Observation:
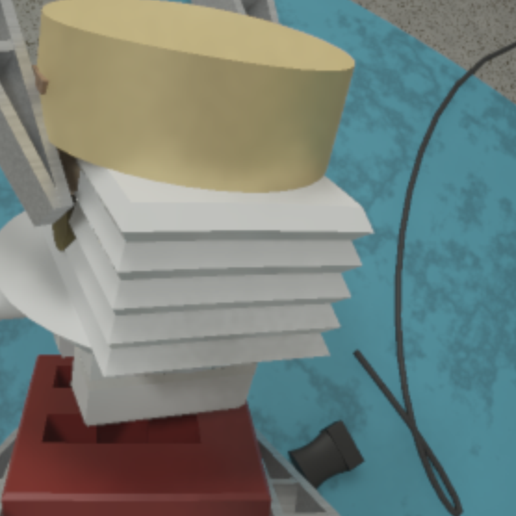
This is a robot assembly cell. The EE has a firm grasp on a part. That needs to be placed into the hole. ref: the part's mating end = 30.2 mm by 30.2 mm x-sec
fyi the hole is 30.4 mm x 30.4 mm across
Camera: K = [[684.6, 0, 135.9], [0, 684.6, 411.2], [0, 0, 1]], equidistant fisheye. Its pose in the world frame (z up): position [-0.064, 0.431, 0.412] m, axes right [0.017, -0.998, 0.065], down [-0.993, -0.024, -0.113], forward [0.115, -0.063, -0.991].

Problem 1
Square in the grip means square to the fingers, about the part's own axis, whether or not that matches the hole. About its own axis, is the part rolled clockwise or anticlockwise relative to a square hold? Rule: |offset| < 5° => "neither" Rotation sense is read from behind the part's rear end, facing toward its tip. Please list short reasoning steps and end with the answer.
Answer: Across its tip, its midline runs from (68, 373) to (209, 360)
Square in the fingers, that would run from (76, 386) to (199, 348)
So it's rolled about 16° clockwise
=> clockwise
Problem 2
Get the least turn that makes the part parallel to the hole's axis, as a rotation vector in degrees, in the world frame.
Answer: [-5, 9, 5]
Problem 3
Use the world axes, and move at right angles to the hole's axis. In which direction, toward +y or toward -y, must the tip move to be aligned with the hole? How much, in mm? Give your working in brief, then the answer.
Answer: Move to the right ≈ -3.8 mm, along [0.02, -1.00, 0.06]
Move away from the viewer ≈ 6.1 mm, along [0.64, -0.03, -0.77]
y: -3.8 × -1.0 + 6.1 × -0.03 = 3.6 mm
=> +y, 3.6 mm
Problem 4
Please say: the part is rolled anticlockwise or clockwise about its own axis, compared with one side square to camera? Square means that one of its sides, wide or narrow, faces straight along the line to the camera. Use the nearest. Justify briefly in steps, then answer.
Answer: Across its tip, its midline runs from (68, 373) to (209, 360)
Square to the camera, that would run from (67, 353) to (214, 378)
So it's rolled about 24° anticlockwise
=> anticlockwise
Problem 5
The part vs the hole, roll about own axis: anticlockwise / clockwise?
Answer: anticlockwise
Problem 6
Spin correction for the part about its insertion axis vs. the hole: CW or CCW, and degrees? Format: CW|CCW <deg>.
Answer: CW 18
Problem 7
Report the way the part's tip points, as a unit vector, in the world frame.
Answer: [-0.66, 0.07, -0.75]
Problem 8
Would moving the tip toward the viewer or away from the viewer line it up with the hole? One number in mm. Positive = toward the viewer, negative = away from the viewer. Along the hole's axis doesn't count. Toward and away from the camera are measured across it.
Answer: -6.1
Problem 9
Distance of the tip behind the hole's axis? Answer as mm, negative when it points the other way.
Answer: -6.1
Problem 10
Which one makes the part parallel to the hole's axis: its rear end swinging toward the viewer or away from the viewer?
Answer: away
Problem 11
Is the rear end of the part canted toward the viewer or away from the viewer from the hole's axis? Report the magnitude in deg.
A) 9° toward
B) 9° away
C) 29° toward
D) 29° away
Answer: A
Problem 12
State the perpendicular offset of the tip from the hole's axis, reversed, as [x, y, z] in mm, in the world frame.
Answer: [3.8, 3.6, -4.9]
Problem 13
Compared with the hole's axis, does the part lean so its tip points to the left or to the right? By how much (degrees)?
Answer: left, 7°
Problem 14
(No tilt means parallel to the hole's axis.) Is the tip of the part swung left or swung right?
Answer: It's swung left.
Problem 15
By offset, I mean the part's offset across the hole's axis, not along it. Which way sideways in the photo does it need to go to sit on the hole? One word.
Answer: left
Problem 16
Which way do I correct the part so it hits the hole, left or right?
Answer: left
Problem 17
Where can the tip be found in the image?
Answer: (141, 366)
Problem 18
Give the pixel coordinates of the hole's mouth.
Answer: (122, 400)
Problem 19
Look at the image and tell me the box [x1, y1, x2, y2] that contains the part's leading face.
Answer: [53, 320, 237, 423]
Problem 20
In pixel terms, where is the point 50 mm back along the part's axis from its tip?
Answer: (184, 113)
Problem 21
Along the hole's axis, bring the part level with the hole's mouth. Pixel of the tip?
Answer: (140, 416)
